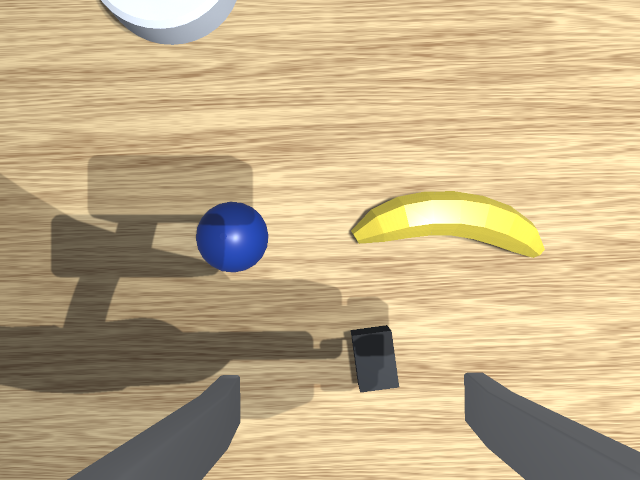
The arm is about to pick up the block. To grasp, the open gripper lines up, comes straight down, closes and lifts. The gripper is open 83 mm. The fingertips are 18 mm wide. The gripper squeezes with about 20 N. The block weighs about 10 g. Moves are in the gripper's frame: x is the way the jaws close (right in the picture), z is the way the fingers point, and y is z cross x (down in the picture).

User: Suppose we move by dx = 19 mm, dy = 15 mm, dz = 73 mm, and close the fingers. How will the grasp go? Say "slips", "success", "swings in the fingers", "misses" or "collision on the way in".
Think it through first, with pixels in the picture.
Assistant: Open fingertips: [303, 370] and [447, 368]
Their height above the table: 21 mm
Way in: clear.
Between the pads: nothing. They close 6 mm short of it.
Answer: misses

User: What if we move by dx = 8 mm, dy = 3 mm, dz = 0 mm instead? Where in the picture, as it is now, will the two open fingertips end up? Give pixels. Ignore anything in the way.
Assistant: [260, 408] and [485, 406]

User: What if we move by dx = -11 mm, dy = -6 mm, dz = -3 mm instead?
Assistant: [206, 386] and [436, 384]

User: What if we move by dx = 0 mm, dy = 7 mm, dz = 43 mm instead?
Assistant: [261, 375] and [430, 373]

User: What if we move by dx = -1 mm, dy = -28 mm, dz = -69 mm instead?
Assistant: [142, 411] and [617, 406]

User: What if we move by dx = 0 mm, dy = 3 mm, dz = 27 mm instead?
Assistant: [254, 380] and [440, 378]

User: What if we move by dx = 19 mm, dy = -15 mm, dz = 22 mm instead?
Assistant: [294, 343] and [487, 341]
